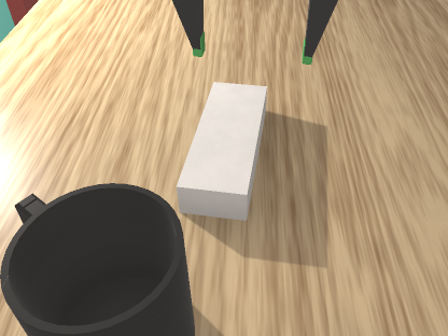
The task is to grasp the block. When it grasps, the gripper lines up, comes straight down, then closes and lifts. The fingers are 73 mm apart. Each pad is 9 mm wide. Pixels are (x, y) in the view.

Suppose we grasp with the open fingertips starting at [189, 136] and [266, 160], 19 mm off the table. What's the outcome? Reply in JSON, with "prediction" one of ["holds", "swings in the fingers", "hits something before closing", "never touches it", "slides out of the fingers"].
{"prediction": "holds"}
